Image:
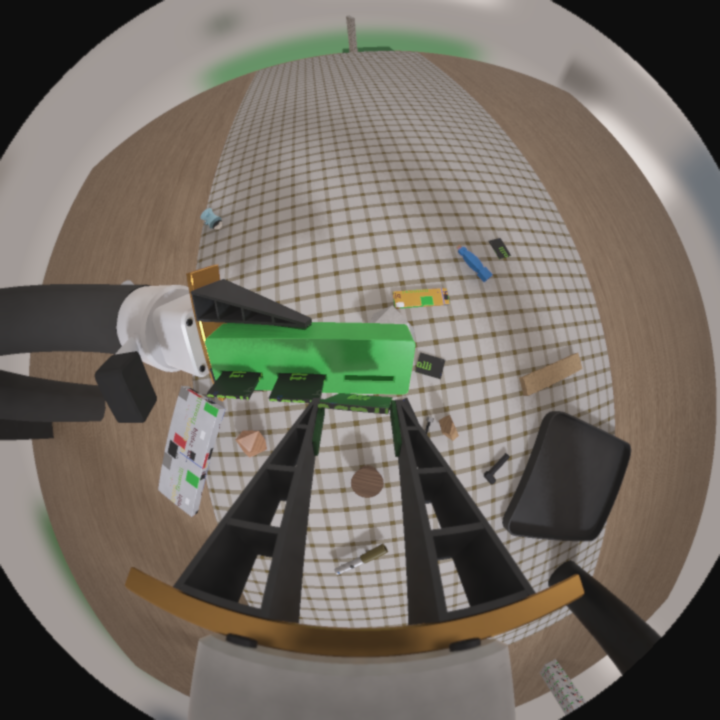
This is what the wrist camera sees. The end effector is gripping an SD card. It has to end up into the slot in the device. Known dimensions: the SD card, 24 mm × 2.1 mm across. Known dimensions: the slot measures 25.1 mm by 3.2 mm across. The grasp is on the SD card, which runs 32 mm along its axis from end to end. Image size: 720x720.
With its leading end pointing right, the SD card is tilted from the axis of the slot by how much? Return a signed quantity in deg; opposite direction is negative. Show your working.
Leading end at [365, 397]
30 mm back along its center line: [353, 407]
If it were straight, that would be at [367, 448]
The difference has a component of 11.7 px left
At about 2.87 px/mm, that's 11.7 / 2.87 = 4.1 mm
Its rear end leans asin(4.1 / 30) = 8° that way, so its leading end points right
=> 8
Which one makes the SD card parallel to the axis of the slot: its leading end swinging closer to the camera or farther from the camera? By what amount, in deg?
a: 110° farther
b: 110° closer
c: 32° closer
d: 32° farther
c
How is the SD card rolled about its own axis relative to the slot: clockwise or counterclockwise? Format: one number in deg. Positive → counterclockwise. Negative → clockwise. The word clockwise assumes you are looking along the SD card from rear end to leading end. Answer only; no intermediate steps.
0
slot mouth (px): [369, 378]
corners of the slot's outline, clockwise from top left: [344, 375], [394, 376], [393, 381], [344, 380]
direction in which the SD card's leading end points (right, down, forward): [0.17, 0.02, 0.98]
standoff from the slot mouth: 15.3 mm
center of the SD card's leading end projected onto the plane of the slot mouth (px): [365, 378]
